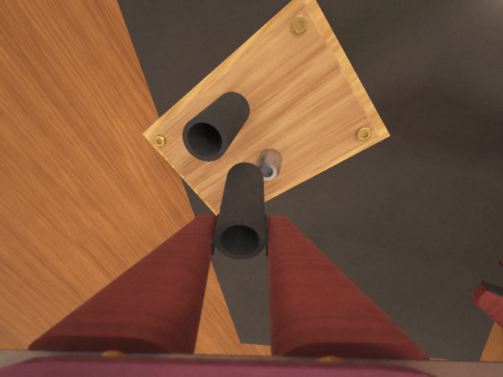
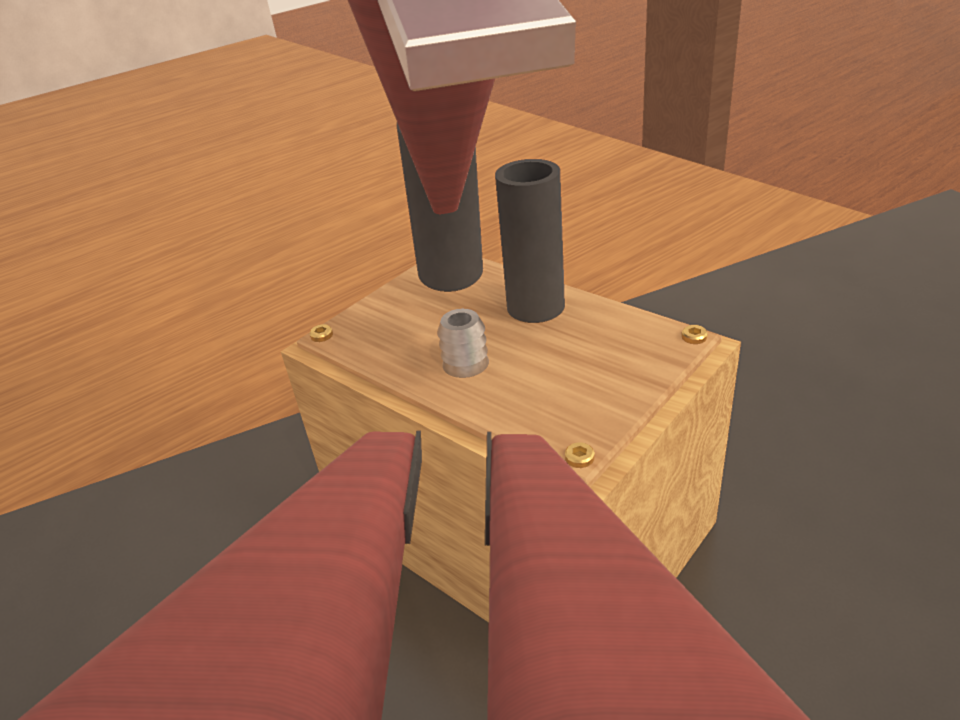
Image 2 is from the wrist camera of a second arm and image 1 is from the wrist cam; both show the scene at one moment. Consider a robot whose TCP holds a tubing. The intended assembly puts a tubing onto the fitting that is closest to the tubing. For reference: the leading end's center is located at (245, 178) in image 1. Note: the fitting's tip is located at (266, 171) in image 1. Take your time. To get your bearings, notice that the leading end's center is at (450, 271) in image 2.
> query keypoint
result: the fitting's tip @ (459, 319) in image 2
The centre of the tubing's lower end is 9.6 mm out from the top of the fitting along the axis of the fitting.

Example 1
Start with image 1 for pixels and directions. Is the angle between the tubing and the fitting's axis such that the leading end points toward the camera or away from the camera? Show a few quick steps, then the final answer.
Leading end at (245, 178)
30 mm back along its center line: (241, 217)
If it were straight, that would be at (228, 217)
The difference has a component of 3.6 px toward the camera
At about 2.09 px/mm, that's 3.6 / 2.09 = 1.7 mm
Its tail end leans asin(1.7 / 30) = 3° that way, so its leading end points away from the camera
So: Away

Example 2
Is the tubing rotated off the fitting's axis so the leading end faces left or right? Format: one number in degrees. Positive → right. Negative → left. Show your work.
Leading end at (245, 178)
30 mm back along its center line: (241, 217)
If it were straight, that would be at (228, 217)
The difference has a component of 12.6 px right
At about 2.7 px/mm, that's 12.6 / 2.7 = 4.7 mm
Its tail end leans asin(4.7 / 30) = 9° that way, so its leading end points left
So: -9

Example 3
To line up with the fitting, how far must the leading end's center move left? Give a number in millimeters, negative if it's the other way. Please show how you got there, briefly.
Leading end at (245, 178), fitting at (266, 171)
Gap along the axis ≈ 9.6 mm
Pushed straight on, it lands at (249, 169)
Its miss has a component of 17.2 px left
Scale that way ≈ 2.03 px/mm
Offset = 17.2 / 2.03 = 8.5 mm
So: -8.5
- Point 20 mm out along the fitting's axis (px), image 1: (260, 193)
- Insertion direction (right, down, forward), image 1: [0.19, -0.51, 0.84]
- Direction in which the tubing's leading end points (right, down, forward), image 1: [0.02, -0.51, 0.86]
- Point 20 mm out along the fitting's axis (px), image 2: (450, 251)
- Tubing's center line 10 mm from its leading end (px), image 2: (447, 240)
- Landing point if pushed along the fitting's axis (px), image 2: (454, 301)

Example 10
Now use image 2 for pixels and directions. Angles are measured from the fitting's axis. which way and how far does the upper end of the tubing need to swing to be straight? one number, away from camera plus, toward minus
+9°

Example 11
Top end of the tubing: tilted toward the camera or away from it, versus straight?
Toward

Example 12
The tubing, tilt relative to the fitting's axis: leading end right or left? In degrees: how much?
Left, 2 degrees

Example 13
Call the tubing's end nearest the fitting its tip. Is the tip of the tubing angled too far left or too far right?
Too far left
